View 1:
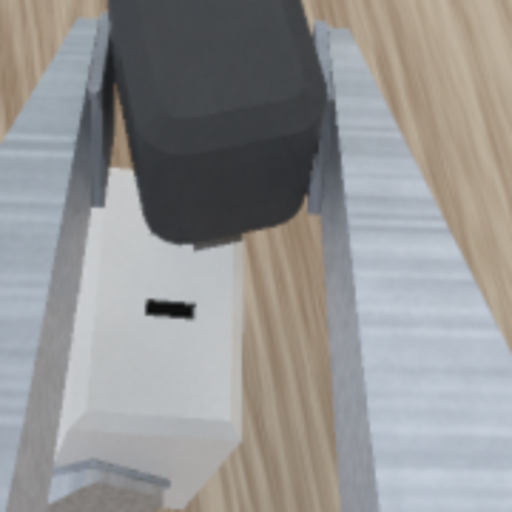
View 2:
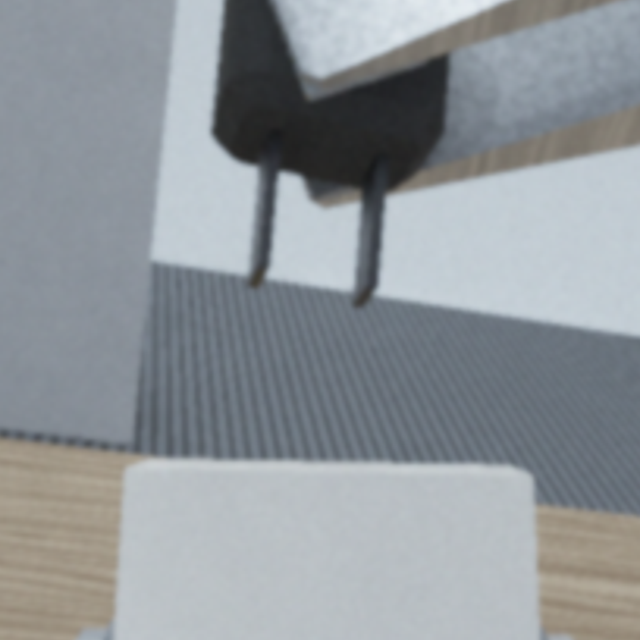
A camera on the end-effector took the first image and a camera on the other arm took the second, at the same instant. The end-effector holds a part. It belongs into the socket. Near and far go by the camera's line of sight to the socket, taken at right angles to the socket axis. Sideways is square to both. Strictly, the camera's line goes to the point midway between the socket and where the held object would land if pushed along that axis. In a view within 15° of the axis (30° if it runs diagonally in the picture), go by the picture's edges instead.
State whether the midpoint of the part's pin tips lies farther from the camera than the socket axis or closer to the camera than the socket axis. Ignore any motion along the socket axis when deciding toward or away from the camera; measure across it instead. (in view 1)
Closer

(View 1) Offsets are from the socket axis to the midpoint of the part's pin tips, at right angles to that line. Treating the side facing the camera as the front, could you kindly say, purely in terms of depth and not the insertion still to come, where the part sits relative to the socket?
In front of it

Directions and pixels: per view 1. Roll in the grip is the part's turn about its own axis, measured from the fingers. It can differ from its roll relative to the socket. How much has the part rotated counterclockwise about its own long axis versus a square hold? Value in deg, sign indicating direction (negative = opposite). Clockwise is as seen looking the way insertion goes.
14.4

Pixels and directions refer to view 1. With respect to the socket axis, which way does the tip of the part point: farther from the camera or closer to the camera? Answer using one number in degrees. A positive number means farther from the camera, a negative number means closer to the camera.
7.7

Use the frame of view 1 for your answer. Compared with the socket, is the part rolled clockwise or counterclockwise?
Counterclockwise

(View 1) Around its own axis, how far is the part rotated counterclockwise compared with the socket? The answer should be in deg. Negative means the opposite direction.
14.4

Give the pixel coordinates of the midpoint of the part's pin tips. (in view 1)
(206, 196)

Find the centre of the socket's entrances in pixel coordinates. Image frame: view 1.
(172, 268)

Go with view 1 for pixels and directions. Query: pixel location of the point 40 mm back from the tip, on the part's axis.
(212, 44)

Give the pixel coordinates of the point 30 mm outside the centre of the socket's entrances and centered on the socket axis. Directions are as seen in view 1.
(214, 179)

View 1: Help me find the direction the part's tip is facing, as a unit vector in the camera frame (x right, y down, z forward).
[-0.06, 0.51, 0.86]

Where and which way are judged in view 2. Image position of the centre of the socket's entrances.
(296, 507)

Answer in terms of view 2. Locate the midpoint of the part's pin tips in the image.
(312, 289)

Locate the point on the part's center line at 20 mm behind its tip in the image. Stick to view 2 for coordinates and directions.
(326, 127)

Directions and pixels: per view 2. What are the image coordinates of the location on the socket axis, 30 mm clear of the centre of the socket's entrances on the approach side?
(301, 272)

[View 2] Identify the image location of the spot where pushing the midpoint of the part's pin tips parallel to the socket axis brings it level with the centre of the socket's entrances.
(308, 505)

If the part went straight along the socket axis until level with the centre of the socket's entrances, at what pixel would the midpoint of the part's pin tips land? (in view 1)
(168, 276)
